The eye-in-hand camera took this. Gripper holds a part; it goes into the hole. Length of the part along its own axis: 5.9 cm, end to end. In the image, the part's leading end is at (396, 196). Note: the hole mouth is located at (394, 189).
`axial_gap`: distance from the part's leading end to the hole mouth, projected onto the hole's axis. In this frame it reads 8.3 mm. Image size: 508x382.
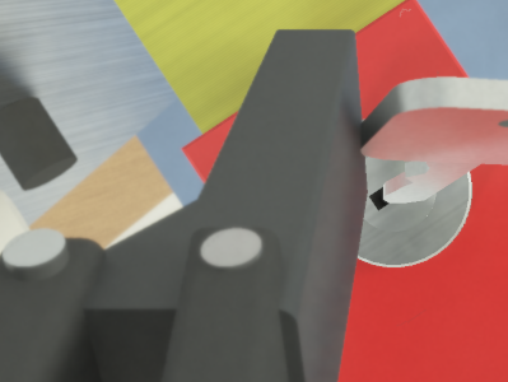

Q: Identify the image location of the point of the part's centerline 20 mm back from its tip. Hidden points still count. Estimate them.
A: (431, 171)
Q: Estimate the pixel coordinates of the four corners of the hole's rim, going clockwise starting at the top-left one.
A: (368, 196), (410, 168), (420, 182), (378, 211)
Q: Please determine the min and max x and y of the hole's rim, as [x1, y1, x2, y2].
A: [368, 168, 420, 211]
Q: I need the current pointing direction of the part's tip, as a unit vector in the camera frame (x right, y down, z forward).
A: [-0.31, 0.22, 0.92]
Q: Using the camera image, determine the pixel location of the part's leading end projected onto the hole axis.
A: (390, 188)
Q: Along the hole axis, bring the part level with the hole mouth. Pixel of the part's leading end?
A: (399, 197)
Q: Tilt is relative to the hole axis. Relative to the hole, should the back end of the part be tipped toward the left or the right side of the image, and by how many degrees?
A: Toward the left side, 17 degrees
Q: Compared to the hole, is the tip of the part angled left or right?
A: Left.
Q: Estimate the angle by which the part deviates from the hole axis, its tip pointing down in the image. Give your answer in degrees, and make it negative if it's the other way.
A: 8
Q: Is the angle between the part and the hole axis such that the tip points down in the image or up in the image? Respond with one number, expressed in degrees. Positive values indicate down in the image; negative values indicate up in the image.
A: 8
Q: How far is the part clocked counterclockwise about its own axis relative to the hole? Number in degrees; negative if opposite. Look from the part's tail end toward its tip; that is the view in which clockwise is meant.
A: -34
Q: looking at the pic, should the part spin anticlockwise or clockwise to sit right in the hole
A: anticlockwise
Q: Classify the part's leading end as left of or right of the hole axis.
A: Right
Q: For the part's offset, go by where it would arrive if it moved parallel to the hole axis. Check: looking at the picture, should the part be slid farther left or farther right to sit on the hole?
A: Farther left
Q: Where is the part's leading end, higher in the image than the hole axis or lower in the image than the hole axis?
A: Lower
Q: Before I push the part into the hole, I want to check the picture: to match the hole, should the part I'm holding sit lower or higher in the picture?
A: higher
